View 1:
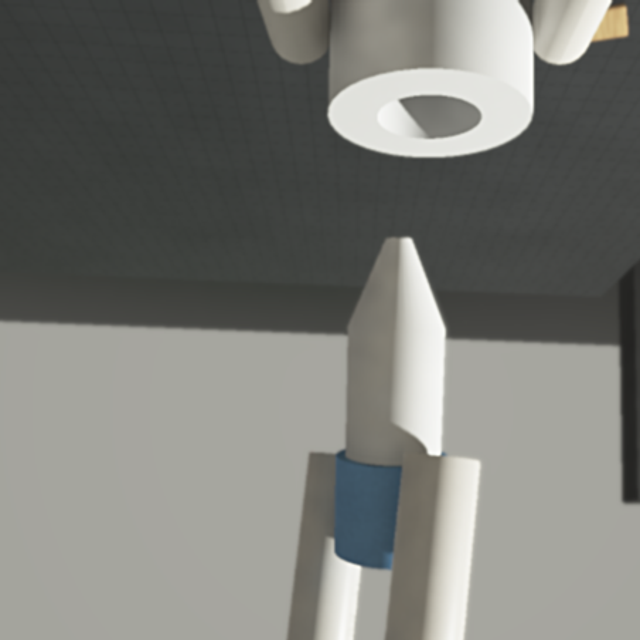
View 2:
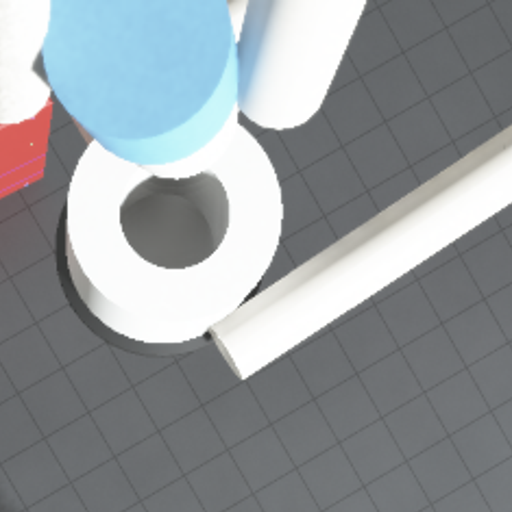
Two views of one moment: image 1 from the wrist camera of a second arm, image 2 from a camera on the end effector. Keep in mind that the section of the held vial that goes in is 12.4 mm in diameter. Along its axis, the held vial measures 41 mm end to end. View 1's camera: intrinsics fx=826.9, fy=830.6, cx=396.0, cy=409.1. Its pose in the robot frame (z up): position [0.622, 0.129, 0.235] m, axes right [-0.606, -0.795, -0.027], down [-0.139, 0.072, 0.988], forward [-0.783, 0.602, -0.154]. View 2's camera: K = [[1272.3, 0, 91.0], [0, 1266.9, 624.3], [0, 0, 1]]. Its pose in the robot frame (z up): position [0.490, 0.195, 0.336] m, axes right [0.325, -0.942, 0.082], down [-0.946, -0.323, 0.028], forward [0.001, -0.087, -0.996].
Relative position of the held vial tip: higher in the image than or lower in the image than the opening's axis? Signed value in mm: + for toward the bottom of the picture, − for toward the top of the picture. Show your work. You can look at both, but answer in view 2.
Tip at (187, 134), opening at (174, 213)
Gap along the axis ≈ 16.6 mm
Pushed straight in, it lands at (173, 175)
Its miss has a component of 37.8 px toward the top of the picture
Scale that way ≈ 8.38 px/mm
Offset = 37.8 / 8.38 = 4.5 mm
=> -4.5

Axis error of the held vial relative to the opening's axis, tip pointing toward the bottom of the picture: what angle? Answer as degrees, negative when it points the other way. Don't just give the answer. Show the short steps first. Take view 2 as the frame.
Tip at (187, 134)
30 mm back along its center line: (152, 70)
If it were straight, that would be at (222, 28)
The difference has a component of 39.9 px toward the bottom of the picture
At about 12.05 px/mm, that's 39.9 / 12.05 = 3.3 mm
Its tail end leans asin(3.3 / 30) = 6° that way, so its tip points toward the top of the picture
=> -6

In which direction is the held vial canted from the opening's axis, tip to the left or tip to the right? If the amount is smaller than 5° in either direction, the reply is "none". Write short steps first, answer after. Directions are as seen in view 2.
Tip at (187, 134)
30 mm back along its center line: (152, 70)
If it were straight, that would be at (222, 28)
The difference has a component of 68.7 px to the left
At about 11.68 px/mm, that's 68.7 / 11.68 = 5.9 mm
Its tail end leans asin(5.9 / 30) = 11° that way, so its tip points to the right
=> right
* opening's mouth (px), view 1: (429, 118)
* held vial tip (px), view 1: (398, 238)
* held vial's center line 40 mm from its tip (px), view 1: (390, 546)
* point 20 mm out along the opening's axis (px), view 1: (428, 270)
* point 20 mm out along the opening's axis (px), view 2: (191, 168)
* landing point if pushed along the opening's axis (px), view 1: (400, 110)
